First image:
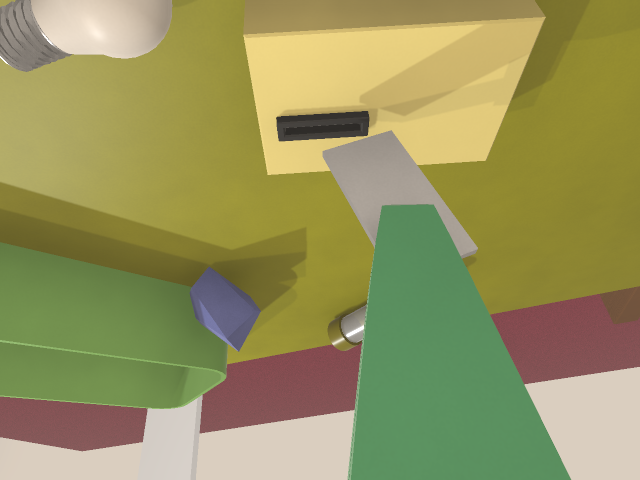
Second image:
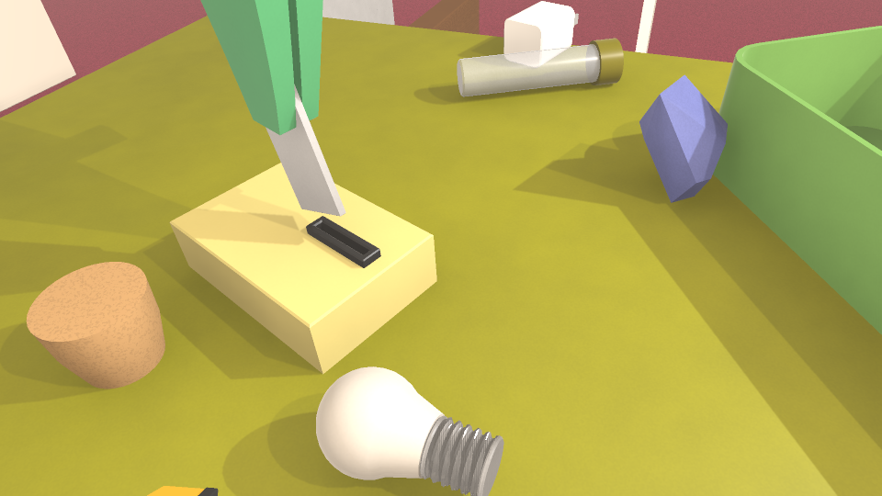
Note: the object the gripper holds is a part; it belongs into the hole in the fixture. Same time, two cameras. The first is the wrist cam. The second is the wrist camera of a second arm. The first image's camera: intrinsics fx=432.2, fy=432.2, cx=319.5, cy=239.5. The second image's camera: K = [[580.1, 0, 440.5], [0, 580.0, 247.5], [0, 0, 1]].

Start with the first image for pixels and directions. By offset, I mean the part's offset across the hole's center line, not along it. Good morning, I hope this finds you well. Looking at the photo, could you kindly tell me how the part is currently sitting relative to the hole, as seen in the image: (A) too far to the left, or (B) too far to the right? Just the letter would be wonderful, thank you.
B
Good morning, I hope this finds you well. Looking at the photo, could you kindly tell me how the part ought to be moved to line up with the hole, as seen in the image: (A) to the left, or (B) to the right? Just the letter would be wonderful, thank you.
A
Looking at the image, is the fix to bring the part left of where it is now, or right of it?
The fix is to bring it left.
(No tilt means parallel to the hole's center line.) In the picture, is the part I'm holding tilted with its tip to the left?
Yes
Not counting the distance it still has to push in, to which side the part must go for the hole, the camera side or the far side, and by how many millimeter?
To the camera side, 3.1 mm.
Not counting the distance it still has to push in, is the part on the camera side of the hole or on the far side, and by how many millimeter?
On the far side, 3.1 mm.
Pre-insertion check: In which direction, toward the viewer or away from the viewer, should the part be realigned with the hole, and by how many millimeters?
Toward the viewer, 3.1 mm
